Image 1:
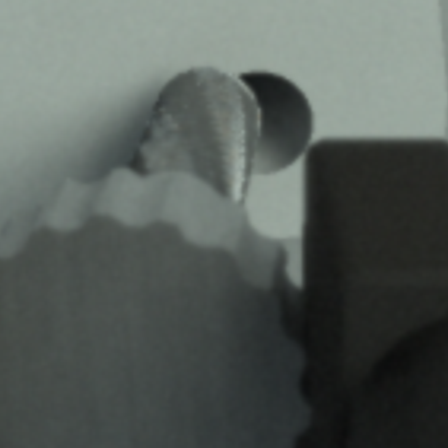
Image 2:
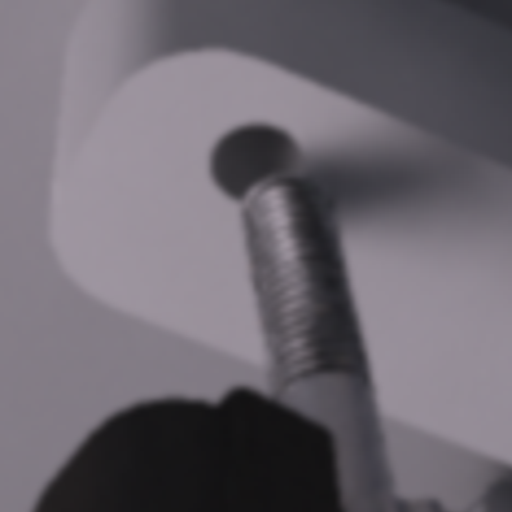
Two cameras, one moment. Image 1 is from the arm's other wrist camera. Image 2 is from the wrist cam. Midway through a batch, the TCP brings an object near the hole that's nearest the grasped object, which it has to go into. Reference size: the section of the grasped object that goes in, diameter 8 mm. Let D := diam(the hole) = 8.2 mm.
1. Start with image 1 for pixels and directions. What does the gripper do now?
Tilt the object's tail end 7° to the right and 5° away from the viewer, pivoting on its tip. Shift the object 3.6 mm to the right and 1.7 mm away from the viewer. Then push it straight in.
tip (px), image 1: (207, 116)
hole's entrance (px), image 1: (258, 123)
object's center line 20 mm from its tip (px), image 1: (176, 216)
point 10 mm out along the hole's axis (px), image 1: (267, 179)
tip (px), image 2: (286, 205)
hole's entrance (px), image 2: (257, 164)
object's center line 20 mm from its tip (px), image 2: (320, 382)
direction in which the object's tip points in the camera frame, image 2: [-0.09, -0.54, 0.84]
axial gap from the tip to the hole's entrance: 1.7 mm
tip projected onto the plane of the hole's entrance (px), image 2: (285, 194)
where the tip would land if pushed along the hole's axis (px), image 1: (206, 108)
